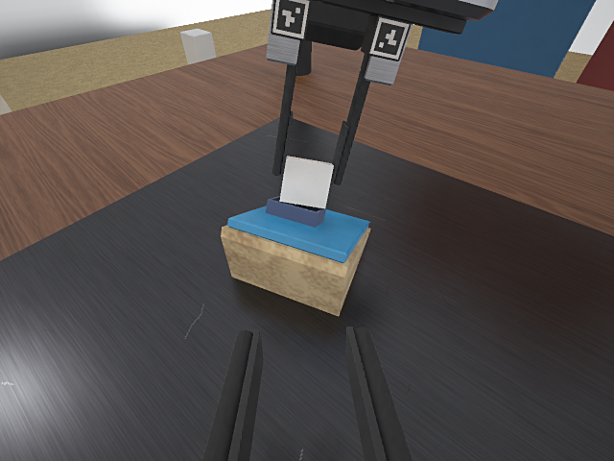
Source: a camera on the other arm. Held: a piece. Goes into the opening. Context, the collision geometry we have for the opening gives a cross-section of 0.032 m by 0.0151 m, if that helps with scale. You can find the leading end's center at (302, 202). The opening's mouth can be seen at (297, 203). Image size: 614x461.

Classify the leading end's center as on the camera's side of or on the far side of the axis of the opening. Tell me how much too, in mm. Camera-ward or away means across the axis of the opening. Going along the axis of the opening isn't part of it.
Can't tell exactly from this view: somewhere between 4.0 mm to the camera's side and 10.0 mm to the far side. A closer look or another angle would help.

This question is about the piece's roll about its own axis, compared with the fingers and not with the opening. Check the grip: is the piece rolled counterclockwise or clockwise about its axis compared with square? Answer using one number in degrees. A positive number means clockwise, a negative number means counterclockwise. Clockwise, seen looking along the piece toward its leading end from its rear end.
4
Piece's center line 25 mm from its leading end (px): (308, 165)
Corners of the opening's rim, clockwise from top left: (271, 199), (280, 196), (322, 208), (316, 211)
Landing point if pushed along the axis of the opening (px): (302, 204)
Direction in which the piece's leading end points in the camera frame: [-0.17, 0.94, 0.30]

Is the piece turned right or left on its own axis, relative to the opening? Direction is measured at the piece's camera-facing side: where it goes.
Right

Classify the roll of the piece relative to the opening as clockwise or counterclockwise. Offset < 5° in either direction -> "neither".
Counterclockwise
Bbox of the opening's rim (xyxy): [271, 196, 322, 211]
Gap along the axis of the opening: 1.1 mm
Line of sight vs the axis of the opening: 77°
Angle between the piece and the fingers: 17°
